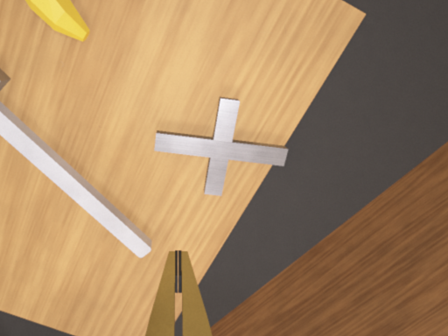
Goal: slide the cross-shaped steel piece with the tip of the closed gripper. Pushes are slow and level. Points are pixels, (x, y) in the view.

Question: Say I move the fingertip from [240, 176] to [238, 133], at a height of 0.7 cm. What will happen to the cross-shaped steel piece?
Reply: It slides, and turns counterclockwise by about 25° (seen from above).
